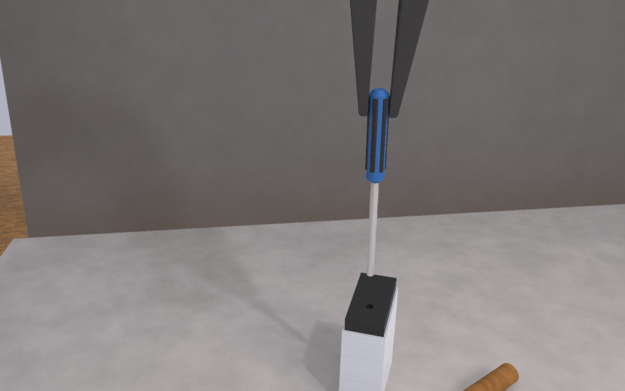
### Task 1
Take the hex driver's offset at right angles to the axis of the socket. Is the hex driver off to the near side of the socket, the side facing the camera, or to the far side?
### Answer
near
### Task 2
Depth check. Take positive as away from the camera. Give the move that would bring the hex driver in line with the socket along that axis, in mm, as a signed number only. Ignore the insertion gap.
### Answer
+3.6
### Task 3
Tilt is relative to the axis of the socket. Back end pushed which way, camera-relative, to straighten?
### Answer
Toward the camera.
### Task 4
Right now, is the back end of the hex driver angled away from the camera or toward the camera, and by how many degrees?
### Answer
Away from the camera, 2.7 degrees
